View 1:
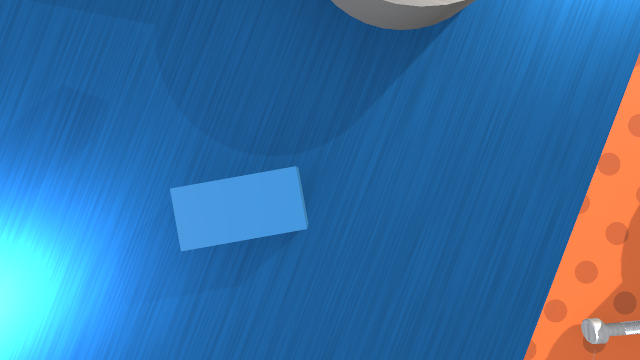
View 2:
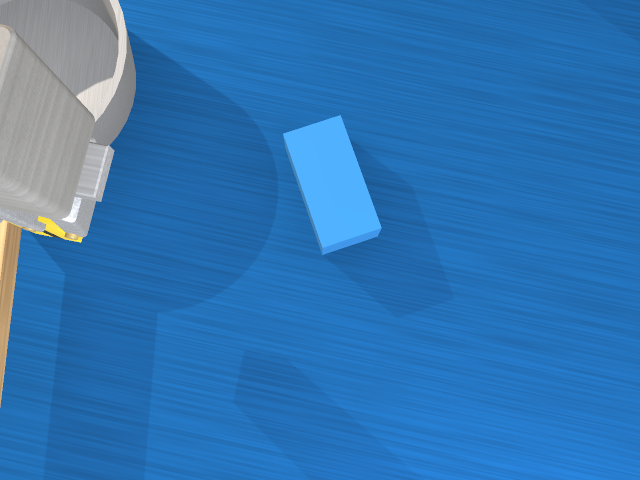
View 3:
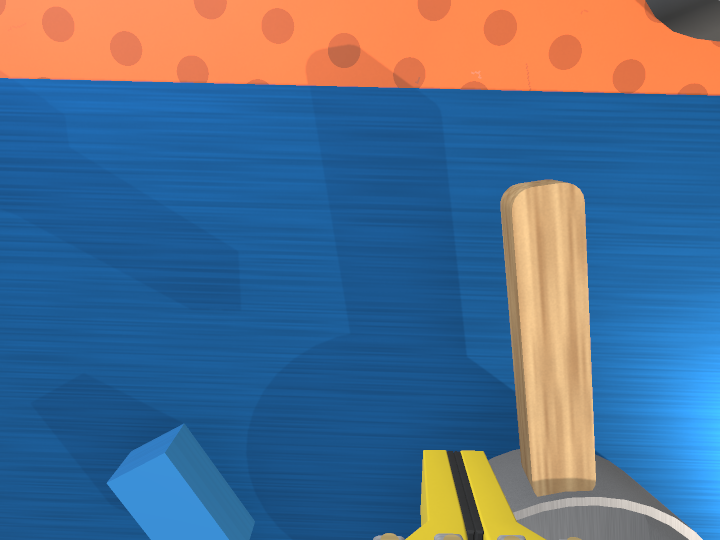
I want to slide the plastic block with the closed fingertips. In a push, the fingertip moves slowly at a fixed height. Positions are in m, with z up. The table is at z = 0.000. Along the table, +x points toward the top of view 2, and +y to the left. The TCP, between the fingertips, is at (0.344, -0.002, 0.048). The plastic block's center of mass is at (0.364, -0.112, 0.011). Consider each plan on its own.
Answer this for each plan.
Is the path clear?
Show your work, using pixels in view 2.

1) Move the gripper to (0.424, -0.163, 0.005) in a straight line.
Path of the gripper's tip: (65, 210) to (433, 71)
Height above the table: 0.048 m to 0.005 m
After 0.116 m, a finger hits the plastic block at (309, 140).
Answer: No.

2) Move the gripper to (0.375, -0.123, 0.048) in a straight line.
Path of the gripper's tip: (65, 210) to (358, 139)
Height above the table: 0.048 m to 0.048 m
Nothing is in the way.
Answer: Yes.

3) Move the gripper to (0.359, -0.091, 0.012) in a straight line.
Path of the gripper's tip: (65, 210) to (285, 196)
Height above the table: 0.048 m to 0.012 m
After 0.089 m, a finger hits the plastic block at (297, 174).
Answer: No.
